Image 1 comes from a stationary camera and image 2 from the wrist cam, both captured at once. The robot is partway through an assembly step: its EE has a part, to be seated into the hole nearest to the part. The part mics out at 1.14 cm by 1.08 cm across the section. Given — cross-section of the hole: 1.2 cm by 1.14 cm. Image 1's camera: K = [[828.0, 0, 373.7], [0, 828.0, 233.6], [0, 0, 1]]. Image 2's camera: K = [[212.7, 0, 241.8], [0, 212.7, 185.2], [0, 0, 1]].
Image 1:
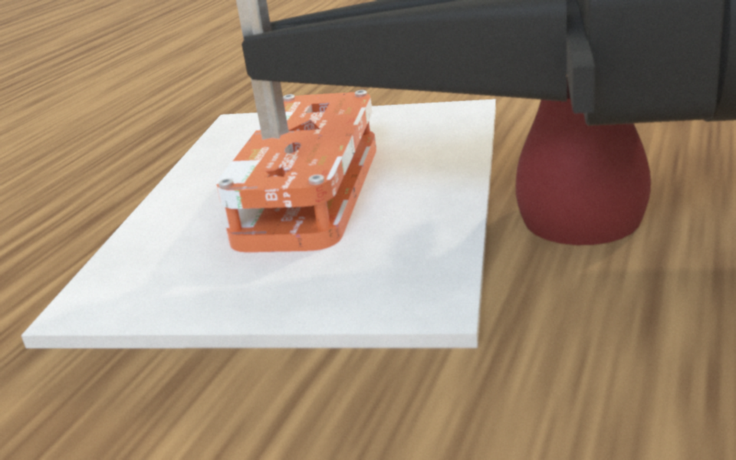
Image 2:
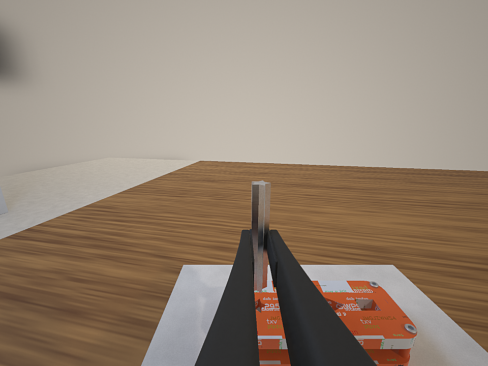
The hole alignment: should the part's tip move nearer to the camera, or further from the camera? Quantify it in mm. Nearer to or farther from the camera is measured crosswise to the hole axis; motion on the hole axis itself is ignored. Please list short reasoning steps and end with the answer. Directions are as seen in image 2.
Image 2: tip at [257, 286], hole at [257, 304]
Image 1: tip at [274, 134], hole at [277, 171]
Let g be the gap along the axis, d the offset away from image 2's camera, and s the offset to the right in image 2
s ≈ 0.1 mm
In image 2 it looks 10.3 mm out along the axis: 0.71 g + 0.71 d = 10.3
In image 1 it looks 1.2 mm across the axis (right is positive): -0.91 d + 0.4 s = 1.2
Solving: g = 15.8 mm, d = -1.3 mm
Answer: Further, 1.3 mm
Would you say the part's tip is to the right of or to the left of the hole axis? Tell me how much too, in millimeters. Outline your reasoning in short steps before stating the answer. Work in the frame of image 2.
Tip at [257, 286], hole at [257, 304]
Gap along the axis ≈ 15.7 mm
Pushed straight in, it lands at [257, 306]
Its miss has a component of 0.2 px to the right
Scale that way ≈ 1.47 px/mm
Offset = 0.2 / 1.47 = 0.1 mm
Answer: Right, 0.1 mm
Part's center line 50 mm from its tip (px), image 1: [251, 7]
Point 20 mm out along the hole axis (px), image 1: [269, 124]
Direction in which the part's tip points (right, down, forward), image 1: [0.11, 0.88, 0.46]
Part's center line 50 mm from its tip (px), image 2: [259, 217]
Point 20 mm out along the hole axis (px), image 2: [257, 280]
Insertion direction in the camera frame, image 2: [0.00, 0.96, 0.27]
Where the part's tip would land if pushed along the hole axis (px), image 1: [280, 171]
